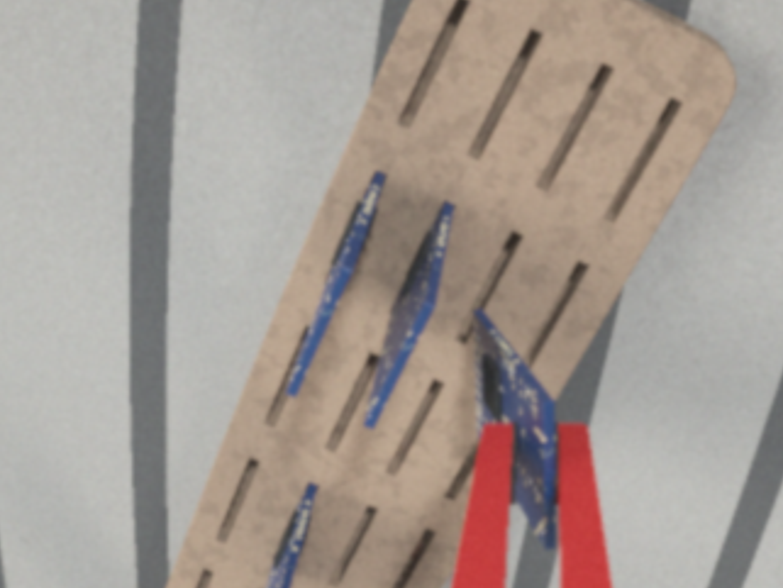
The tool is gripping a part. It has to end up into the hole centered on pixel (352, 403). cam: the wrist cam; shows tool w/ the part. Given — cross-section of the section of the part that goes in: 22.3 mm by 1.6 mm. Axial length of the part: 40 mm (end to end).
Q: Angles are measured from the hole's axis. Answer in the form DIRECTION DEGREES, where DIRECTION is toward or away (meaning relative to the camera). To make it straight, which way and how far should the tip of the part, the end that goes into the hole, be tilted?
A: toward 13

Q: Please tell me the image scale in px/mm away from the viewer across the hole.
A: 4.7

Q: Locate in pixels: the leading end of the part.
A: [479, 372]

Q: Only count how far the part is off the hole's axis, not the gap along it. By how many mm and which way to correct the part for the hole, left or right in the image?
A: 20.5 mm left

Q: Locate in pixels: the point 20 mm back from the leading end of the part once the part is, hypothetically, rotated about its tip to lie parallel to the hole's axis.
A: [472, 442]

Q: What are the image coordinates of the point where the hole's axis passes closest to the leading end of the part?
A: [346, 426]

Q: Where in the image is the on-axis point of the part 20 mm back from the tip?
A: [510, 419]

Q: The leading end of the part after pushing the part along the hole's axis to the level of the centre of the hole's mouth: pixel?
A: [481, 351]

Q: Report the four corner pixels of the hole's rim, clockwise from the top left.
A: [370, 351], [382, 356], [335, 453], [324, 448]

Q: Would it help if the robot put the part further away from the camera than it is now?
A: Yes

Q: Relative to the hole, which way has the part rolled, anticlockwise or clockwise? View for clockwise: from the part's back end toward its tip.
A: Anticlockwise

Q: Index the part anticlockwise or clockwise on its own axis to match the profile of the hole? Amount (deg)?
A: 26 deg clockwise

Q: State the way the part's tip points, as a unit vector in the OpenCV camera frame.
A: [-0.28, -0.32, 0.90]

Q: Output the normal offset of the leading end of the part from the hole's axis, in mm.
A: 25.7
